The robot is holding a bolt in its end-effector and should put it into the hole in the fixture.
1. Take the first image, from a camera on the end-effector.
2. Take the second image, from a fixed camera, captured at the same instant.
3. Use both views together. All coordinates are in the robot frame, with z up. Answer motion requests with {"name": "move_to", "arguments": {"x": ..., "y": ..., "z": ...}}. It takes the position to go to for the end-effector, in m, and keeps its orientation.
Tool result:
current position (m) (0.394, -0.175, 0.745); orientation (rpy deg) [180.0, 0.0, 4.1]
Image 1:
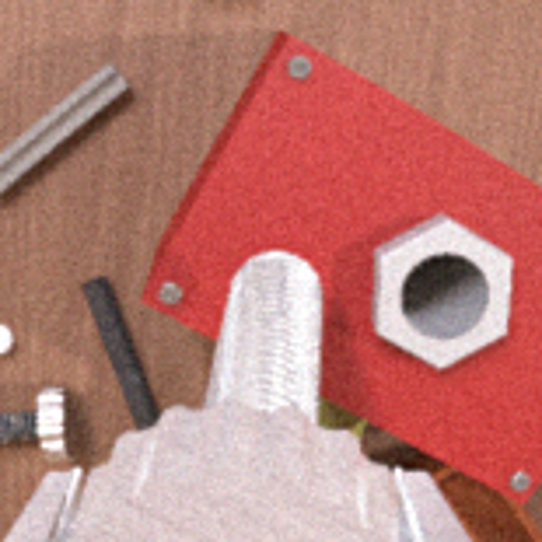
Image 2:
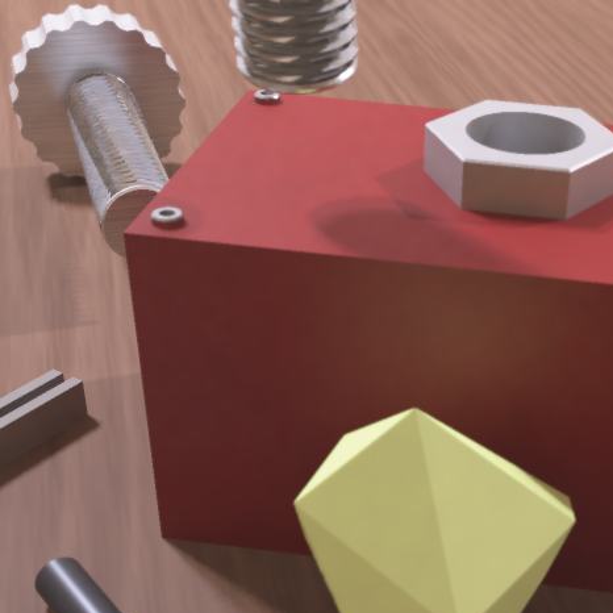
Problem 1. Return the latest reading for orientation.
[180.0, 0.0, 4.1]
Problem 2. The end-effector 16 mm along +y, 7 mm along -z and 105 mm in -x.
{"name": "move_to", "arguments": {"x": 0.289, "y": -0.159, "z": 0.738}}
